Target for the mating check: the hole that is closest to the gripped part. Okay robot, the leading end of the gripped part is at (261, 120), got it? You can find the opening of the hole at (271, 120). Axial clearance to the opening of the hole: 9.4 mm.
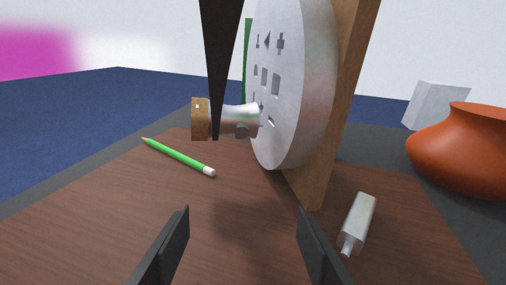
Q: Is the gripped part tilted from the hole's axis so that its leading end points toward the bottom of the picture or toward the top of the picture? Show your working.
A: Leading end at (261, 120)
50 mm back along its center line: (203, 118)
If it were straight, that would be at (203, 121)
The difference has a component of 2.7 px toward the top of the picture
At about 1.23 px/mm, that's 2.7 / 1.23 = 2.2 mm
Its back end leans asin(2.2 / 50) = 3° that way, so its leading end points toward the bottom of the picture
Answer: Down
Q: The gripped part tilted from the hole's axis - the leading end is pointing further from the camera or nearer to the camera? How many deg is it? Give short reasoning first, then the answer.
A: If it were straight, the gripped part would be seen about 74° from end-on
It's seen about 73° from end-on
Its back end leans 74 - 73 = 1° nearer to the camera, so its leading end points further from the camera
Answer: Further, 1 deg
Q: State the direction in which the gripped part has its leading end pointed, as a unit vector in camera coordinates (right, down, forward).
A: [0.97, 0.00, 0.25]
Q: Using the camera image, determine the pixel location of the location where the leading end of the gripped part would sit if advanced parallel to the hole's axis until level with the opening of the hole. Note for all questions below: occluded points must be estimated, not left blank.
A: (271, 120)
